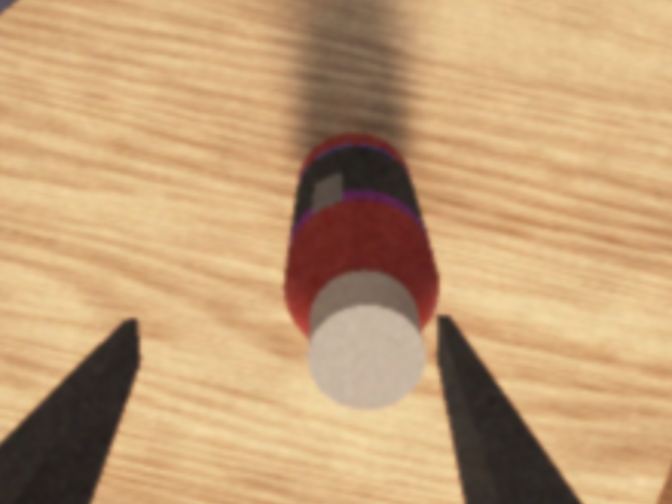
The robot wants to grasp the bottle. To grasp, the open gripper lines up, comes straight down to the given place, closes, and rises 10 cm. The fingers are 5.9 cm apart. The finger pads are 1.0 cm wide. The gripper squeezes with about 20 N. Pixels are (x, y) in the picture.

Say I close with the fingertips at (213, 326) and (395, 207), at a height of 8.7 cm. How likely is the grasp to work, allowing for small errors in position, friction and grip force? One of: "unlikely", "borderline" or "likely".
unlikely
